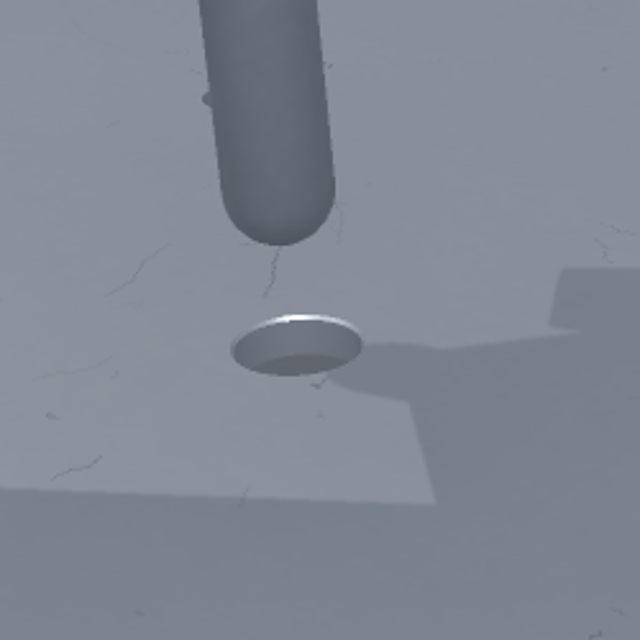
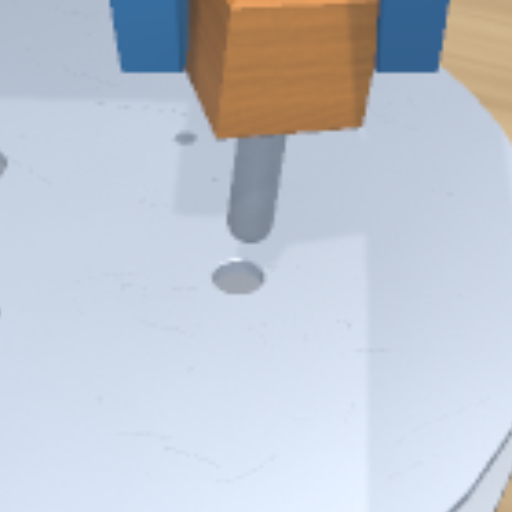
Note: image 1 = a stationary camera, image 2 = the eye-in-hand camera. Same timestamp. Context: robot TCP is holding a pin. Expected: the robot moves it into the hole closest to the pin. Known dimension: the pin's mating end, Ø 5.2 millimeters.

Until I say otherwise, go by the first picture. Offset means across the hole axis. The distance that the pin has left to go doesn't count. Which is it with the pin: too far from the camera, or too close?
Too close to the camera, 1.0 mm.
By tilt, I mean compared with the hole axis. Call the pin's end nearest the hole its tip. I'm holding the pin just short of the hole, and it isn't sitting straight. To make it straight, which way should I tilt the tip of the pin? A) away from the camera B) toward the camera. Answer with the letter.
B
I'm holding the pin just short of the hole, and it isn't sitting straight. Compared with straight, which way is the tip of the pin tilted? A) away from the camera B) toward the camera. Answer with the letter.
A
